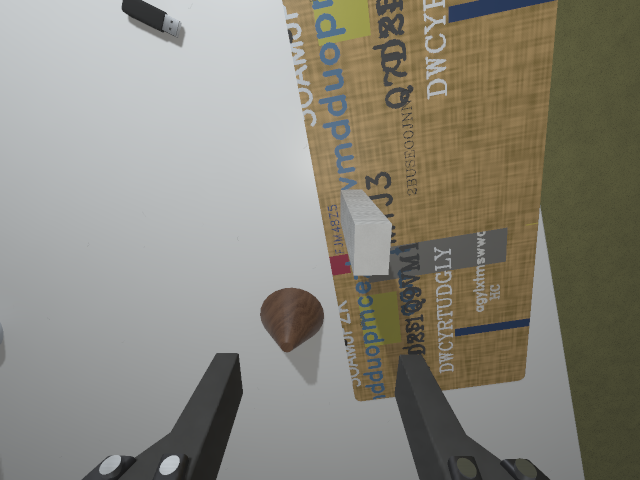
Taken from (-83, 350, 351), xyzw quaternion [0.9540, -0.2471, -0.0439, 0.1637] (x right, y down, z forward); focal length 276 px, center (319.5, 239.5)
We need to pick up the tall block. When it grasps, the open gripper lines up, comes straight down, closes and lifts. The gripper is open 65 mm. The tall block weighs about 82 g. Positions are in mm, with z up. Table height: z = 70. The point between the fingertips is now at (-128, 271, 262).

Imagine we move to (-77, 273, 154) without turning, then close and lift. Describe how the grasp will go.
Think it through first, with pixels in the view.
Open fingertips: (333, 233) and (420, 233)
Their height above the table: 84 mm
Way in: clear.
The fingers overlap it by 41 mm from their tips.
Width at the pads: 25 mm
Once gripped, the pads press on it head-on.
Weight: about 82 g
Center of mass: (358, 222), 3 mm horizontally from the middle of where it's gripped
The pads can hold that.
Answer: It's held firmly, and lifts cleanly.
